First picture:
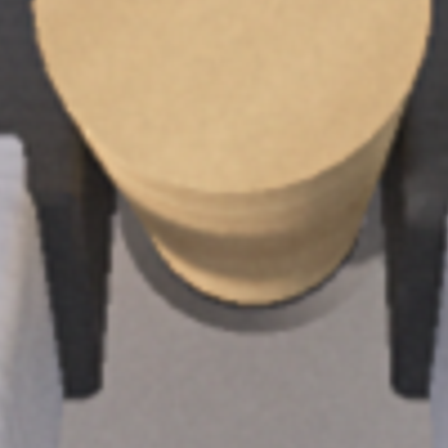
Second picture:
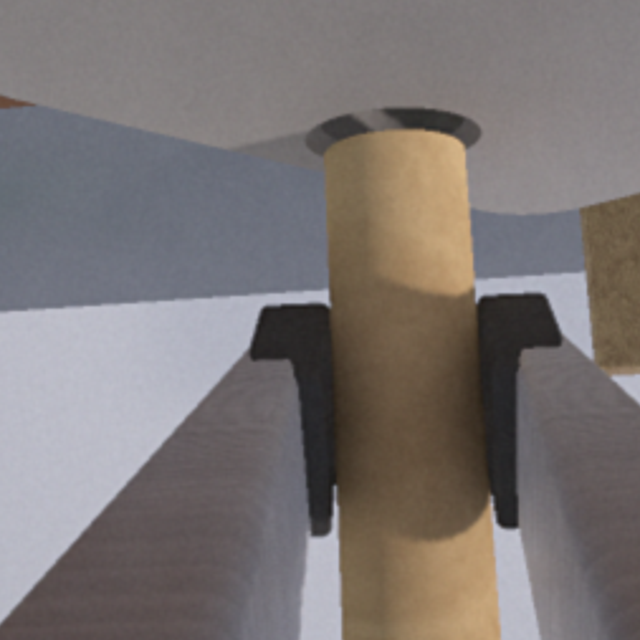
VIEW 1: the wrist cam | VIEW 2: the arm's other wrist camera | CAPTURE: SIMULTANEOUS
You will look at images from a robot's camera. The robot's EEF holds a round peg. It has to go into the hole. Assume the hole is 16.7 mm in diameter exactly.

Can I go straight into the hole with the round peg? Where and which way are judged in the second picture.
Yes. It's lined up and straight, so slide it straight in.
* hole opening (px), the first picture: (255, 195)
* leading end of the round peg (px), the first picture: (254, 191)
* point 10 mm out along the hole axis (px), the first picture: (254, 174)
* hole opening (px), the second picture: (393, 139)
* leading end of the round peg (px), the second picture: (394, 154)
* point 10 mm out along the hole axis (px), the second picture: (397, 222)
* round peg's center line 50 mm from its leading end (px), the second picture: (420, 612)
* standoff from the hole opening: 2 mm
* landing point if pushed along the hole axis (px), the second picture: (393, 139)
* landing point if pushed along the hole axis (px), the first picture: (254, 194)
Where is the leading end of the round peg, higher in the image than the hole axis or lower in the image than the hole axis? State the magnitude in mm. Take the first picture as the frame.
0 mm
